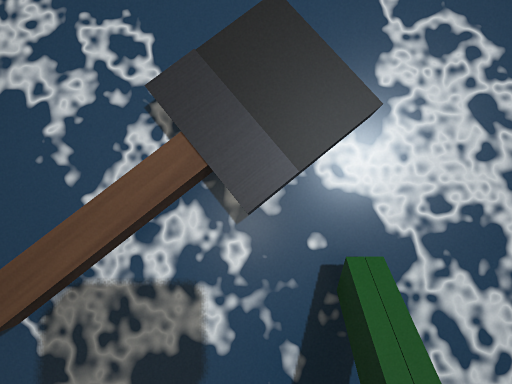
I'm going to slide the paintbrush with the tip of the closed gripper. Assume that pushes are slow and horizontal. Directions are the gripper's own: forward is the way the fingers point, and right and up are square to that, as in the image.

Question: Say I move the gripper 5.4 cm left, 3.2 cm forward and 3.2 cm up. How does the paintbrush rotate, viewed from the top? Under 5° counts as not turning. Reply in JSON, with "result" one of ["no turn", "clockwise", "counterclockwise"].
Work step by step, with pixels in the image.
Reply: The push goes from (358, 273) to (221, 159).
In the image, it goes mostly left.
The center of mass is at (208, 143).
The push's line passes through the center of mass.
Pushing left, through the center of mass, slides it with almost no turn.
Answer: {"result": "no turn"}

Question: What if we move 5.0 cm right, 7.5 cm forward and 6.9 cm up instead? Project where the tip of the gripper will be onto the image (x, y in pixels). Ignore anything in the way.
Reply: (452, 38)
